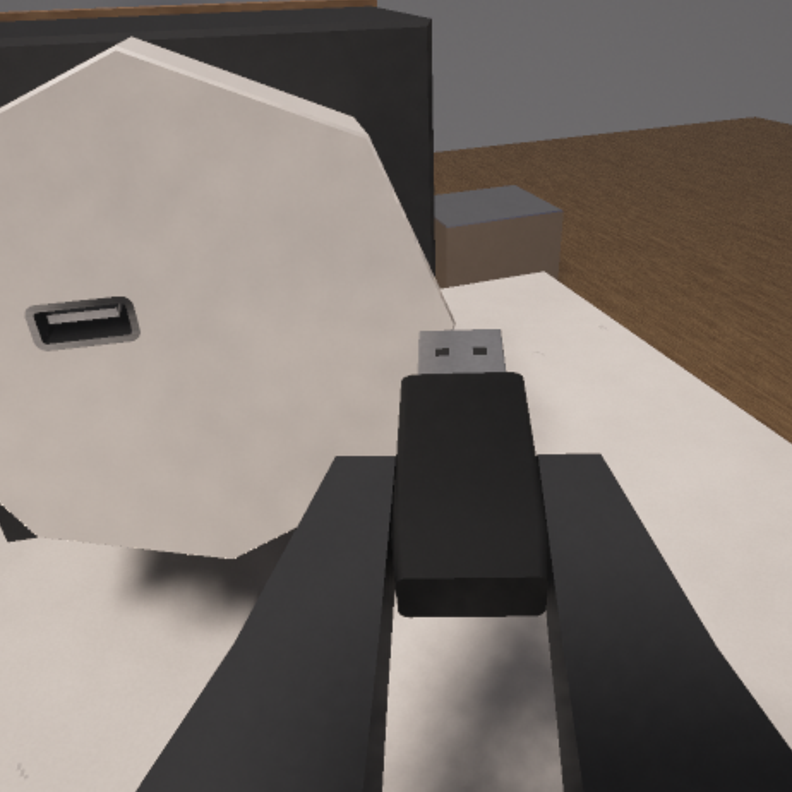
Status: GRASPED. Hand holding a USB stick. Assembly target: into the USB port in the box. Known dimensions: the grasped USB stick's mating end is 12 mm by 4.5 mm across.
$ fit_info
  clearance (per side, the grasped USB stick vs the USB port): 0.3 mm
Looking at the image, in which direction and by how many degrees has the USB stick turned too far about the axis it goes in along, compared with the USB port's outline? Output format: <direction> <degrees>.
counterclockwise 2

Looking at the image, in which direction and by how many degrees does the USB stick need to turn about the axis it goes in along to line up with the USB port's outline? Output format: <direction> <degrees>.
clockwise 2

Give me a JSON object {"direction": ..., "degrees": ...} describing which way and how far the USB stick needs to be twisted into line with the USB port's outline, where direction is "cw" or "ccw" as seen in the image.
{"direction": "cw", "degrees": 2}

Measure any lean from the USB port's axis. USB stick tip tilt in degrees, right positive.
13

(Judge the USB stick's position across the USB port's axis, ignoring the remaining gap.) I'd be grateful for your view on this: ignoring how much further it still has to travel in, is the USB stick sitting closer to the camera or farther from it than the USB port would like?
farther

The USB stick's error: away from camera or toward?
Away from the camera.

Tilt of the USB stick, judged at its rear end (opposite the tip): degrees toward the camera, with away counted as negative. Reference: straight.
-9°

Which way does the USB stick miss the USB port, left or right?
right
